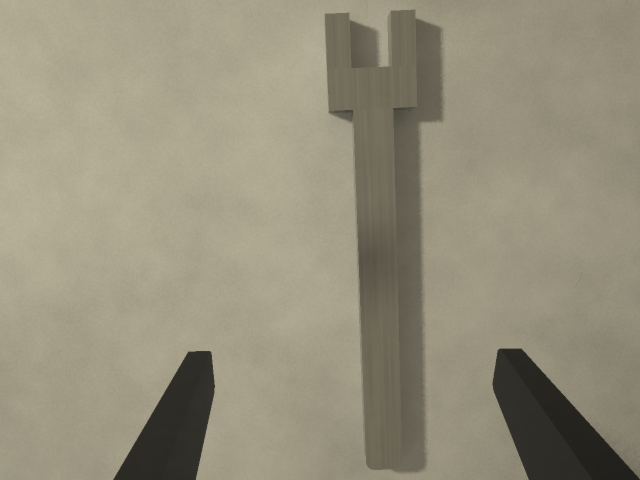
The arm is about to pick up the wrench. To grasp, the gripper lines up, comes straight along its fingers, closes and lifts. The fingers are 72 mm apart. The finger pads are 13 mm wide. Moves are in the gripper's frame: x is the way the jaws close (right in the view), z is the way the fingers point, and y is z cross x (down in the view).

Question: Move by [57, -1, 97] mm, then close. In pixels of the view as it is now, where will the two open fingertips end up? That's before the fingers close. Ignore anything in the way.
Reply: [387, 224] and [556, 223]

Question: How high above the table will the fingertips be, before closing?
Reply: 3 mm

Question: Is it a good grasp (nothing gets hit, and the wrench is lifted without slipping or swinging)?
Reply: No
